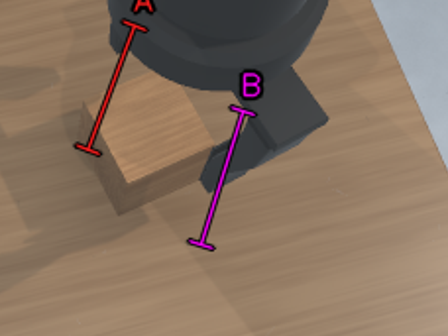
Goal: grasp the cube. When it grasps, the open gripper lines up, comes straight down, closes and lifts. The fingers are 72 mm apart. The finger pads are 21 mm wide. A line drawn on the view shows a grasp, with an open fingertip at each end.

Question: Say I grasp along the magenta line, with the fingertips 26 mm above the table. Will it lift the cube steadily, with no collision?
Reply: No.
